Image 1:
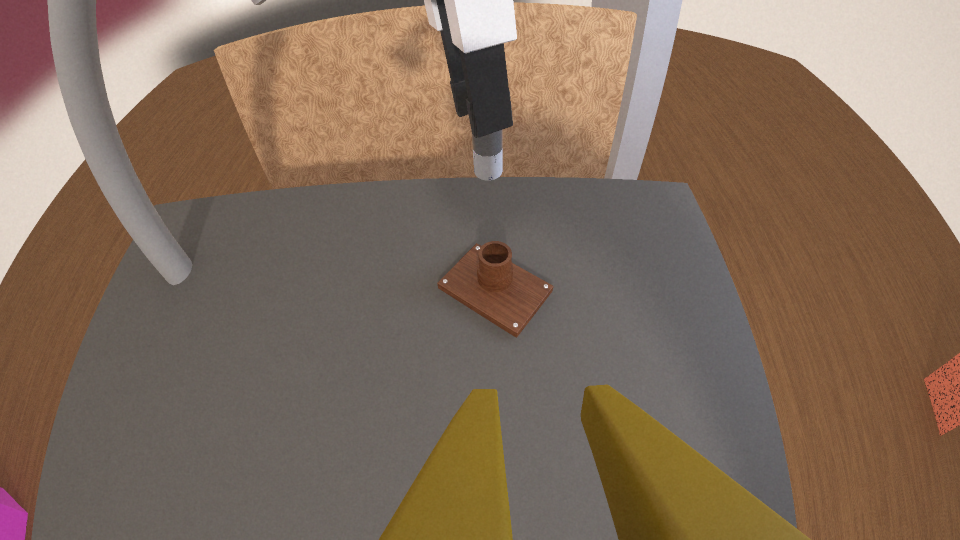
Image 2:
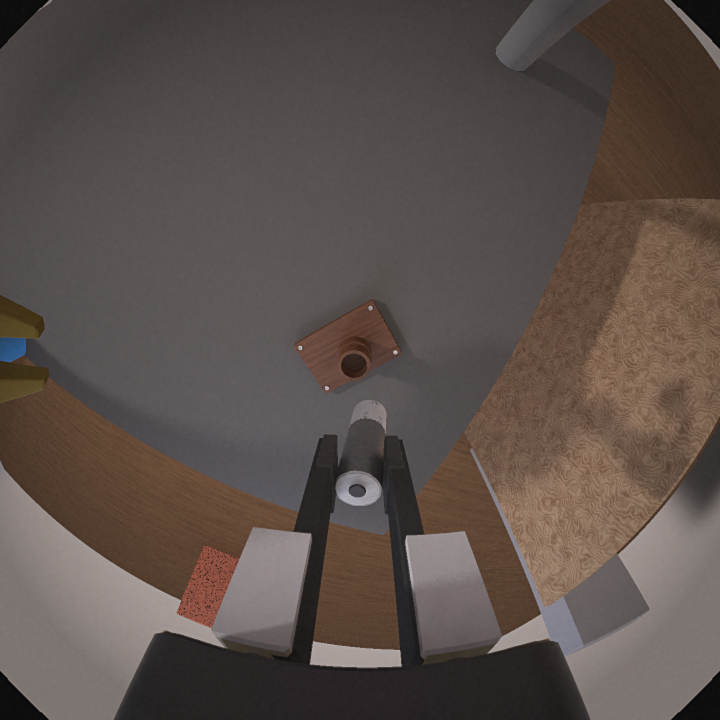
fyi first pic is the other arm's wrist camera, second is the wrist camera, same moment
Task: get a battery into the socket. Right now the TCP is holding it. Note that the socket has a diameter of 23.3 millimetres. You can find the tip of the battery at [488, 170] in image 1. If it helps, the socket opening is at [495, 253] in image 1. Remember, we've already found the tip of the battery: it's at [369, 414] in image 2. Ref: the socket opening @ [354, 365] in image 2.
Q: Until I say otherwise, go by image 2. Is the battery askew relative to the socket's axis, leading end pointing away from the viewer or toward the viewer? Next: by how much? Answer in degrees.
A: Away, 3°

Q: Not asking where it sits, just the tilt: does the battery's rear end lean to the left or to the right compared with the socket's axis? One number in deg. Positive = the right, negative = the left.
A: -6

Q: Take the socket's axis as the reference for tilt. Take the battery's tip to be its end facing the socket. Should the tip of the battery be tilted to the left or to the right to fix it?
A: The tip should be tilted to the left.

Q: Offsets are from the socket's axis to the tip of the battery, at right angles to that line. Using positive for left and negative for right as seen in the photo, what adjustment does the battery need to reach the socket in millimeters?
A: +11.7 mm

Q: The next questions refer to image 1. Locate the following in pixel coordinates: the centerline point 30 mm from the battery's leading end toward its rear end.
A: [487, 140]

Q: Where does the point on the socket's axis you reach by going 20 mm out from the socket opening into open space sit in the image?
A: [495, 238]

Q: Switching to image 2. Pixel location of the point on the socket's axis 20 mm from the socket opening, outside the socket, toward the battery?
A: [353, 375]

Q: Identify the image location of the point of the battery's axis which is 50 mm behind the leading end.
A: [362, 462]

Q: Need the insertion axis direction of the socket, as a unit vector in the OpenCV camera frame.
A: [0.00, -0.35, 0.94]

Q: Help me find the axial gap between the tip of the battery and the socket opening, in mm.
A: 83.2 mm

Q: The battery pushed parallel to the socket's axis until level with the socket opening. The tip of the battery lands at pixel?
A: [367, 365]

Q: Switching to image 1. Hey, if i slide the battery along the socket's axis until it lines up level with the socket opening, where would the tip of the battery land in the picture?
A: [489, 244]
